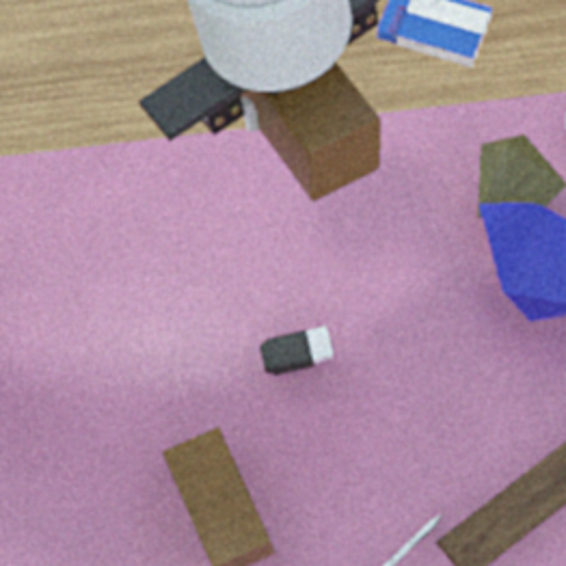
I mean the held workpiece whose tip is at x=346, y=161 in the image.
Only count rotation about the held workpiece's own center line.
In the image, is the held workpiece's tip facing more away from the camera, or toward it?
toward
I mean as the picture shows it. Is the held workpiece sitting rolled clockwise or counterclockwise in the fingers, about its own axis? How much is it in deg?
clockwise, 7.0 degrees
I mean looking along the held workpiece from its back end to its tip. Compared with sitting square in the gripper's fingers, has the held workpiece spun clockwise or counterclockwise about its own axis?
counterclockwise
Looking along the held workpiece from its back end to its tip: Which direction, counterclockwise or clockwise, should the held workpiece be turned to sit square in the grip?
clockwise
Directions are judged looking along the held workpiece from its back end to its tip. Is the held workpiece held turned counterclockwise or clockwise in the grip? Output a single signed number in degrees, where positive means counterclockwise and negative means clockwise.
+7.0
